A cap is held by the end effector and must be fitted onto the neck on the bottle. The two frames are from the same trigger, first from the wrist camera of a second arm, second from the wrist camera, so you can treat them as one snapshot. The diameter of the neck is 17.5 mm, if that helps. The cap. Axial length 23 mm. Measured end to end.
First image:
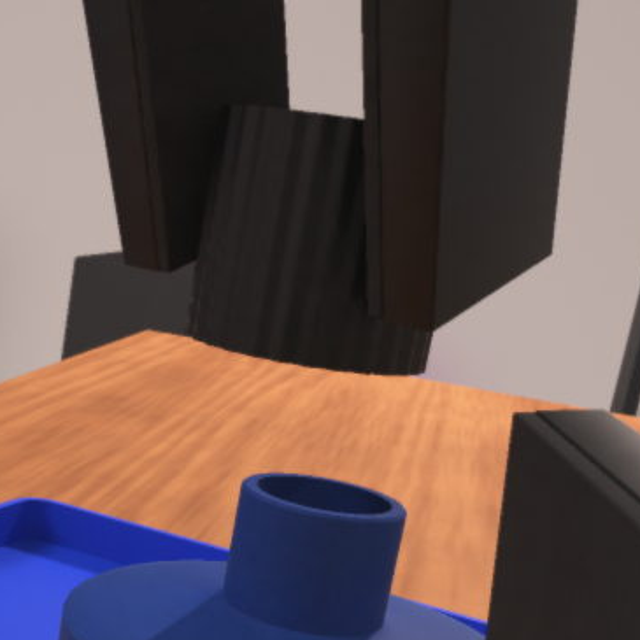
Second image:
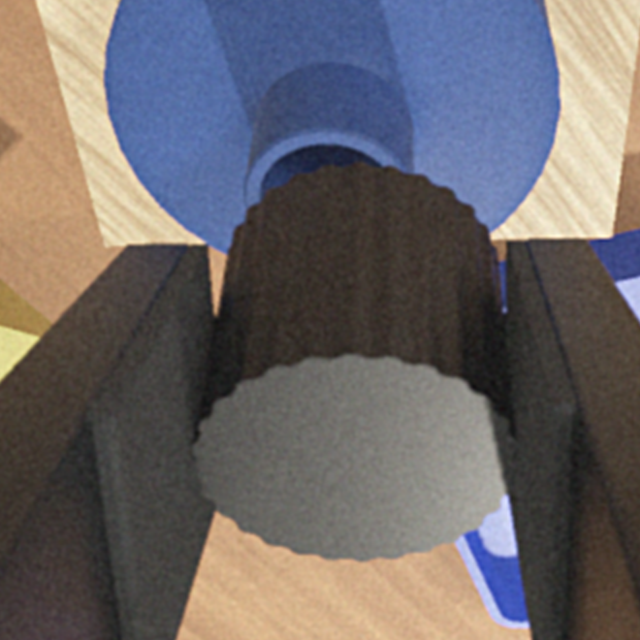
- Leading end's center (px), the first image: [303, 350]
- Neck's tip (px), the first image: [324, 494]
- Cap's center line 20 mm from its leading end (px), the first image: [340, 150]
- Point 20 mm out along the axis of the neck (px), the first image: [360, 305]
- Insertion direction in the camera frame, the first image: [-0.14, 0.95, 0.27]
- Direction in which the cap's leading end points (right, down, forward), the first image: [-0.14, 0.95, 0.27]
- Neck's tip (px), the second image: [329, 202]
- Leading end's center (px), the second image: [364, 274]
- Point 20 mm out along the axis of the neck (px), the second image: [319, 338]
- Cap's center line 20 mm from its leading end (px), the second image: [358, 442]
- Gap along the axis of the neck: 14.5 mm
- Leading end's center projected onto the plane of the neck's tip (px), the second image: [367, 180]
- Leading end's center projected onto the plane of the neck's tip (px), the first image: [278, 486]

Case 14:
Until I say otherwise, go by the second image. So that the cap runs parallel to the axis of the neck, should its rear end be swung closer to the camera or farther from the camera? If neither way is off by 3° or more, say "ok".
ok

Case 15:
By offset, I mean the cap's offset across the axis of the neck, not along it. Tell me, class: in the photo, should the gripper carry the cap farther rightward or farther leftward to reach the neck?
It should carry it farther leftward.
